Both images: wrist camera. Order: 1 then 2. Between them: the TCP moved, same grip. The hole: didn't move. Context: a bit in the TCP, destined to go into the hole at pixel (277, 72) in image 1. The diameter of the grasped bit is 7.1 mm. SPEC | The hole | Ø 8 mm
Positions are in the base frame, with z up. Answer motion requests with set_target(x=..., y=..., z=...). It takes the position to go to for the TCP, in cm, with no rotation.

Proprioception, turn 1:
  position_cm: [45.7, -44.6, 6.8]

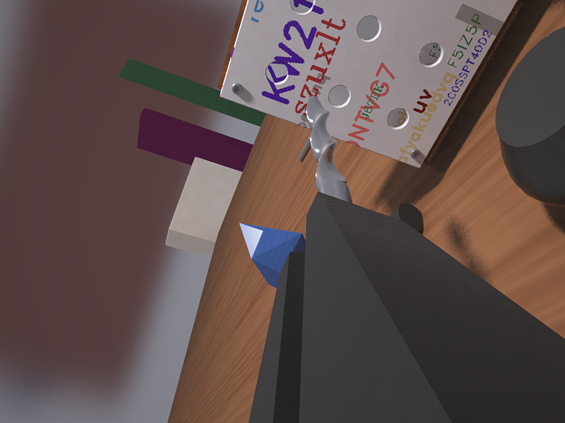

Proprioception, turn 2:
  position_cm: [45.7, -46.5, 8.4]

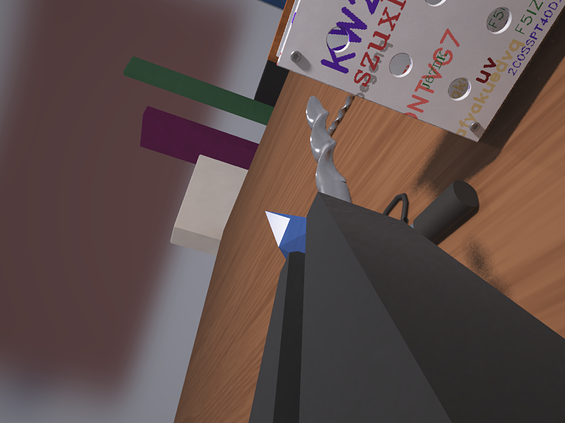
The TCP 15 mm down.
set_target(x=45.7, y=-46.5, z=6.9)
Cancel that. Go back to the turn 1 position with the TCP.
set_target(x=45.7, y=-44.6, z=6.8)
